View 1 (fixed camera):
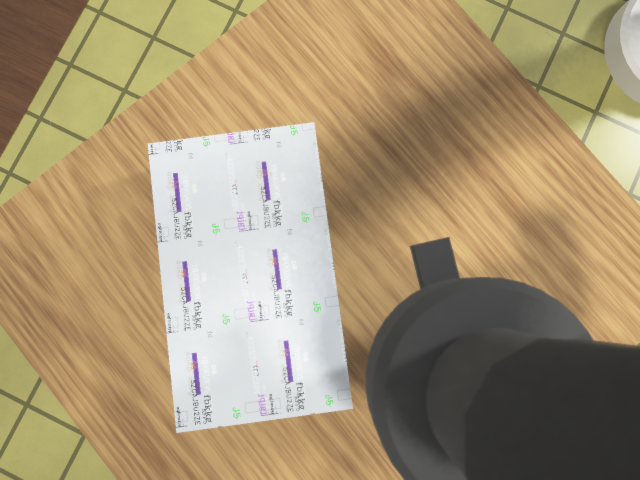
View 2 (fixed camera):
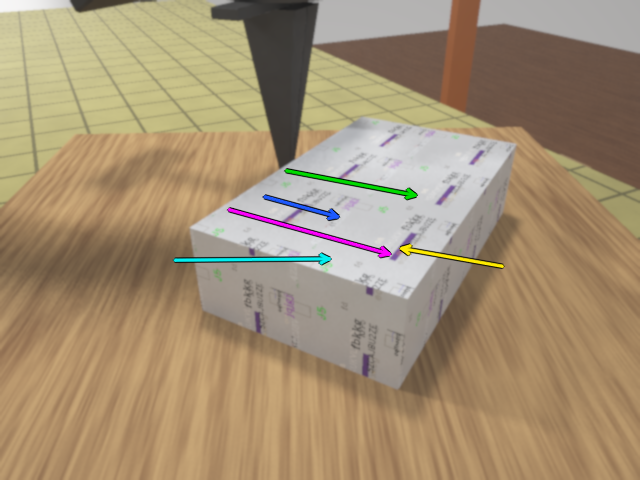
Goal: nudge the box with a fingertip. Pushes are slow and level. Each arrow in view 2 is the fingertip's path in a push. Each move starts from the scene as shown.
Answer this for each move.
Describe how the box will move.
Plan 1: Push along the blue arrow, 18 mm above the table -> It slides along with almost no turn.
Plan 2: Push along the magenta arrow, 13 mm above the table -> It slides, and turns counterclockwise by about 20° (seen from above).
